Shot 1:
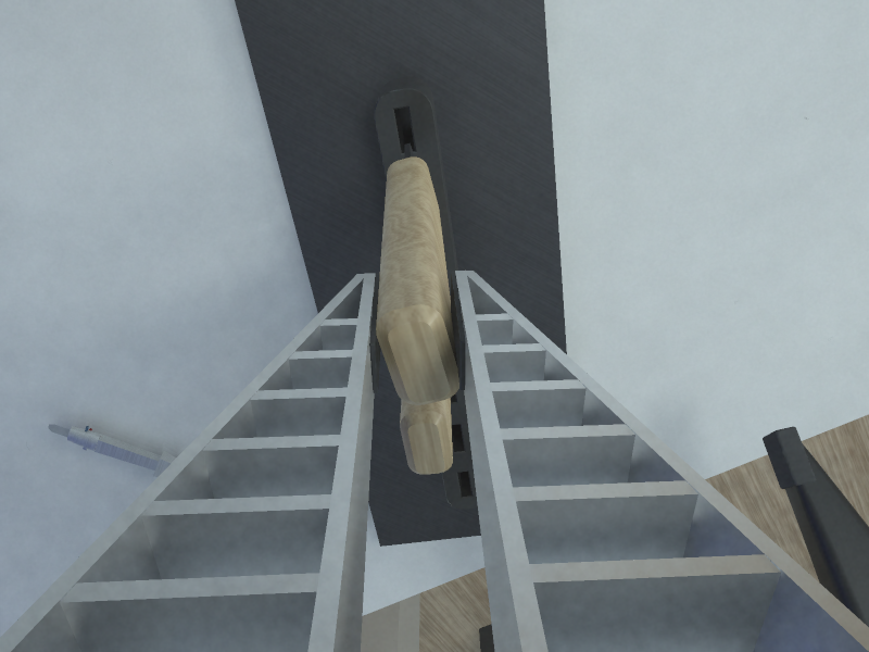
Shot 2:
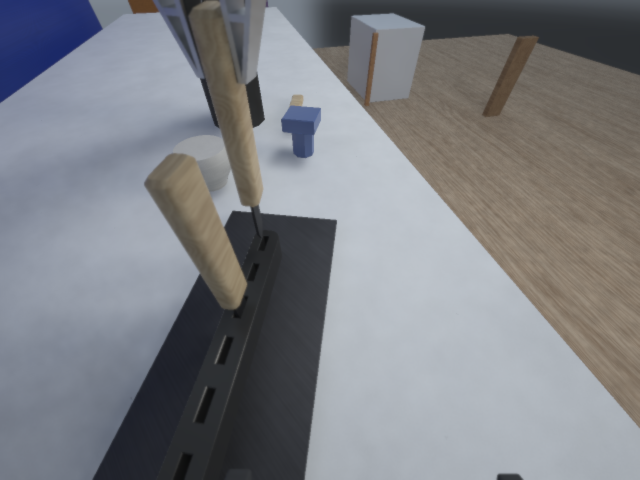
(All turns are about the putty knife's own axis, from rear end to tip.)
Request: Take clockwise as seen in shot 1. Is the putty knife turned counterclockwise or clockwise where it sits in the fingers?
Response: Counterclockwise
